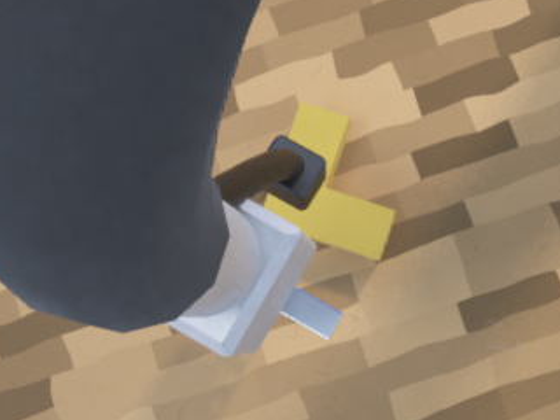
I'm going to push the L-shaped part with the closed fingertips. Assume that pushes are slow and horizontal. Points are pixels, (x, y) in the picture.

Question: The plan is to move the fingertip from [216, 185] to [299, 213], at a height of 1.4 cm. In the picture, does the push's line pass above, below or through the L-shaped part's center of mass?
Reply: Below it

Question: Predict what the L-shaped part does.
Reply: It slides, and turns counterclockwise by about 25° (seen from above).
